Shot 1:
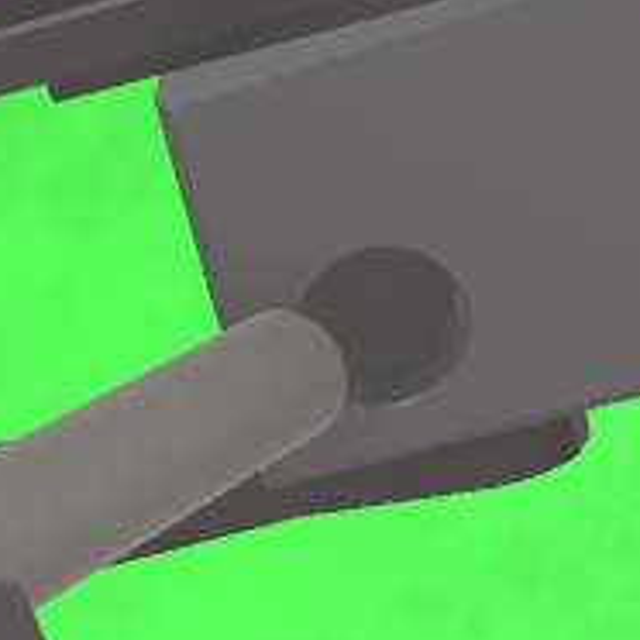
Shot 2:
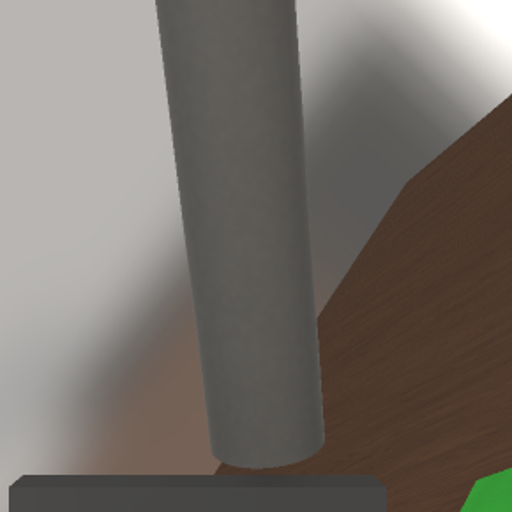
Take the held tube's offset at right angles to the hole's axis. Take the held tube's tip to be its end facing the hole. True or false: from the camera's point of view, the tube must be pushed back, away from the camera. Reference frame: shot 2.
True
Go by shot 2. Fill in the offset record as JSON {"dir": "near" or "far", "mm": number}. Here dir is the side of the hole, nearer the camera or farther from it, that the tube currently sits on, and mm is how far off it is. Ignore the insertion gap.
{"dir": "near", "mm": 8}
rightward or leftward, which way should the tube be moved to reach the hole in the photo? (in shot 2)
leftward
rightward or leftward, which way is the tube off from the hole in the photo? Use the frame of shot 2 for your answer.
rightward
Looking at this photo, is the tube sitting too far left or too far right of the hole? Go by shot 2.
It's sitting too far right.
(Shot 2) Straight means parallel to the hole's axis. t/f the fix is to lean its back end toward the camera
false
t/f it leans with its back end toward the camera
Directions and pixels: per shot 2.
true
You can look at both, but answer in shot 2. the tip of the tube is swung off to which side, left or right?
right
